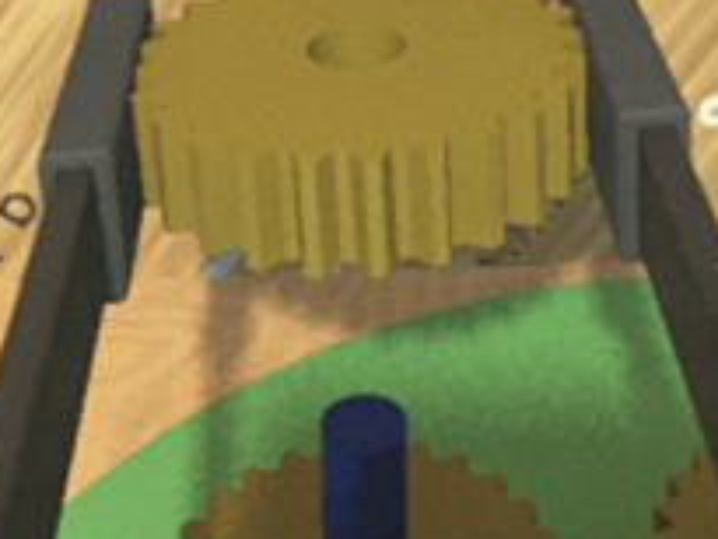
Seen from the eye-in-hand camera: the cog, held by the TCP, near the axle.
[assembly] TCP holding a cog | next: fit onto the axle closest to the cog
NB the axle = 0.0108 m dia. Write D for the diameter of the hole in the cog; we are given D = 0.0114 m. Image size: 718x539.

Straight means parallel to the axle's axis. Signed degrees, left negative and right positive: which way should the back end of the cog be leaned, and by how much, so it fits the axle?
+3.0°

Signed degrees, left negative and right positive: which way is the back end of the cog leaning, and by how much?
-3.0°
